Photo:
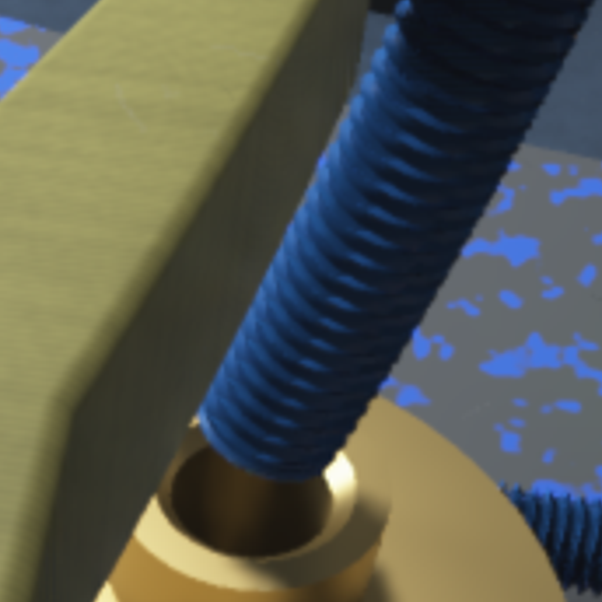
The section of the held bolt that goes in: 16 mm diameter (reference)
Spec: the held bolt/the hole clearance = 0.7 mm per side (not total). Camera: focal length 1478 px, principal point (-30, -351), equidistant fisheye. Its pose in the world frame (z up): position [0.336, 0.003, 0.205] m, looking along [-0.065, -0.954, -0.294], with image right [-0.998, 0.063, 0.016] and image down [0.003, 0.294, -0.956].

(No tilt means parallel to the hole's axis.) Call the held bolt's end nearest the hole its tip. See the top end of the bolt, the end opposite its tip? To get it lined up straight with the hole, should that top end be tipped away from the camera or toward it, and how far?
Toward the camera, 5 degrees.
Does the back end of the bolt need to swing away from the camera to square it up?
No
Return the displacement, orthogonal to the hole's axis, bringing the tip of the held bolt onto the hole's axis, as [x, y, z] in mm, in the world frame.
[0.1, 0.4, 0.0]
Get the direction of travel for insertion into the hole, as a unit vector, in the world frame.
[0.00, 0.00, -1.00]
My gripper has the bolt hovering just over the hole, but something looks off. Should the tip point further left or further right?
Further right.
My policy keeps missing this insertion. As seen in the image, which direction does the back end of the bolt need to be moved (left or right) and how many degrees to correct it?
Left, 15 degrees
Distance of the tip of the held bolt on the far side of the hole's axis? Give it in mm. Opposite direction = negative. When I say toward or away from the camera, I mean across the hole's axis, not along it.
0.4
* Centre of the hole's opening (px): (255, 484)
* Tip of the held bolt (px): (266, 429)
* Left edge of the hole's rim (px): (173, 470)
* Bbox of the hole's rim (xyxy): [172, 426, 336, 545]
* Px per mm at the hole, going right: 9.5
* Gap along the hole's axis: 8.3 mm
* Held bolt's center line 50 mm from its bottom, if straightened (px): (337, 16)
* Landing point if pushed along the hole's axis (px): (255, 481)
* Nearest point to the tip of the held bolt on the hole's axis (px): (265, 432)
